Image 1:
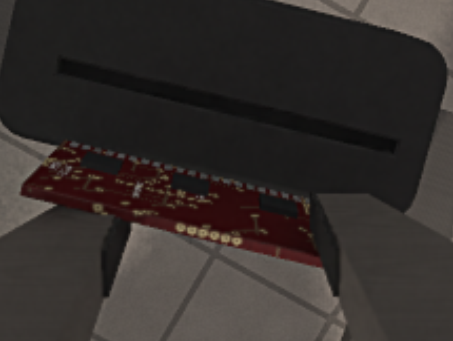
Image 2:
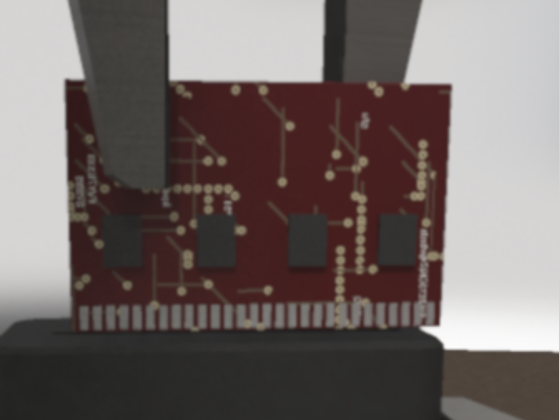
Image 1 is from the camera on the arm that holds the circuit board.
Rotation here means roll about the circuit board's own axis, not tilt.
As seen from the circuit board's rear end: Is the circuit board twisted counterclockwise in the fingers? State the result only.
no

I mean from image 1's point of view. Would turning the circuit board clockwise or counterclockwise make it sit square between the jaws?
counterclockwise

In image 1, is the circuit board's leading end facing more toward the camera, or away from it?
away
